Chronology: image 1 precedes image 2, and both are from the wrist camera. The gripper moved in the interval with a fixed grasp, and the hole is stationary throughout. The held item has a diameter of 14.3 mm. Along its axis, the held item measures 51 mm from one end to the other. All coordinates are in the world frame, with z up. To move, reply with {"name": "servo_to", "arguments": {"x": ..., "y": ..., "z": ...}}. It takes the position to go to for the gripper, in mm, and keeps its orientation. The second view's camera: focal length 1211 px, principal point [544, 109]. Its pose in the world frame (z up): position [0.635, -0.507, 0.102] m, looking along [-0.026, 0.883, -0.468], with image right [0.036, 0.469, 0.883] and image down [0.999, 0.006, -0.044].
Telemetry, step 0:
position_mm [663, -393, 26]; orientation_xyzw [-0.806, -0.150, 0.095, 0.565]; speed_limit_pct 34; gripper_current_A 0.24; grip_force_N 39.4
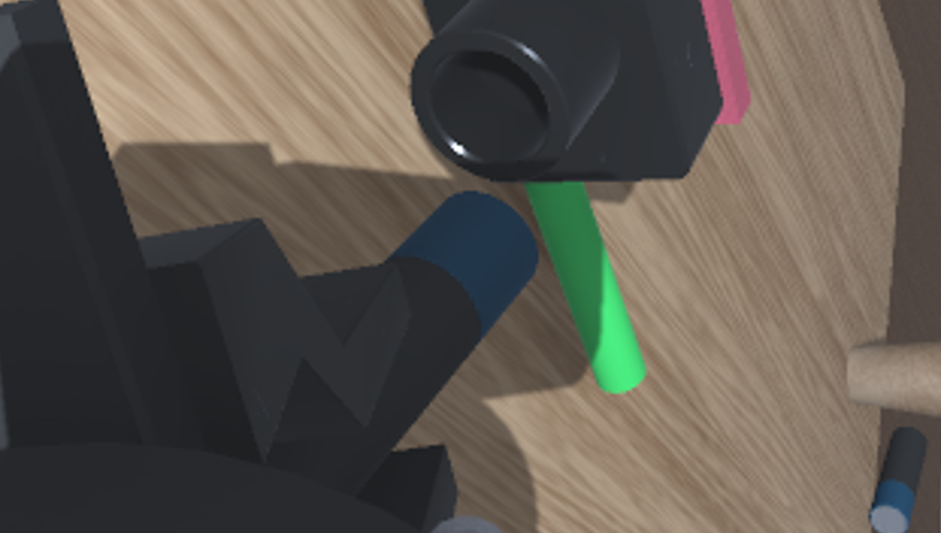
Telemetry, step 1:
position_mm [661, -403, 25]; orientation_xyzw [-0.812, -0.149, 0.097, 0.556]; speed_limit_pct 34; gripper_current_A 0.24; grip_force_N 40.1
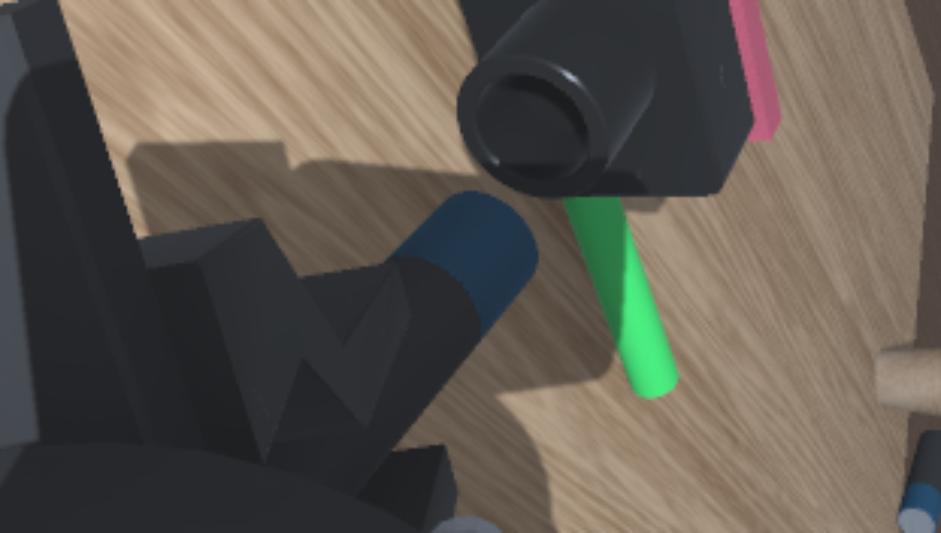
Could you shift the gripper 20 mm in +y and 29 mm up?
{"name": "servo_to", "arguments": {"x": 661, "y": -383, "z": 54}}
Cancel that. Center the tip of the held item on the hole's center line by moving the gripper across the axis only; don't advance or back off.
{"name": "servo_to", "arguments": {"x": 657, "y": -405, "z": 23}}
